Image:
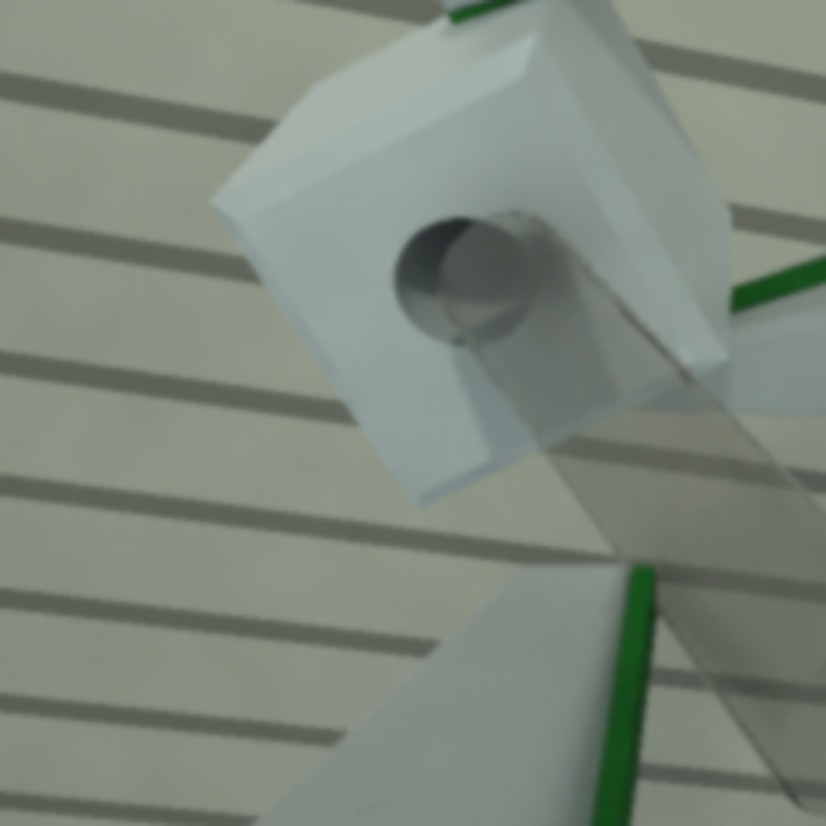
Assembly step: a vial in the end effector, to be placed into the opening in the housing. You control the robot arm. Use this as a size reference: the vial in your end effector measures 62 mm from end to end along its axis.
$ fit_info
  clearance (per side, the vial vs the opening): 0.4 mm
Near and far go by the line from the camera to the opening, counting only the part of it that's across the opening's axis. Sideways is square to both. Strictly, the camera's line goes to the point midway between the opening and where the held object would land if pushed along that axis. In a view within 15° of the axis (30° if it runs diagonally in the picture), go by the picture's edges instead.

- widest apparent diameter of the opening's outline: 143 px
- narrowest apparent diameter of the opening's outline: 128 px
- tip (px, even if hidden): (500, 271)
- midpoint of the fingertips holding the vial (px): (798, 590)
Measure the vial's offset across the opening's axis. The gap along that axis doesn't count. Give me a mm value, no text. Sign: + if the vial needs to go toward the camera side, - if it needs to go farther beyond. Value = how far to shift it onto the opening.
-4
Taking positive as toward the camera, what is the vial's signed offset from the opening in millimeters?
+4 mm
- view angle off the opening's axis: 26°
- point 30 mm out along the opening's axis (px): (391, 457)
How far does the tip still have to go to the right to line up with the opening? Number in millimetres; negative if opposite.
-3
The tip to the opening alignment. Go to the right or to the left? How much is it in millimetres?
3 mm left
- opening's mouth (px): (464, 283)
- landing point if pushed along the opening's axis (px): (504, 259)
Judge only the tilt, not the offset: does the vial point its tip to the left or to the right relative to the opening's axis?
left
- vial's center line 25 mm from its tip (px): (609, 403)
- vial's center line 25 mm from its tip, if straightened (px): (447, 412)
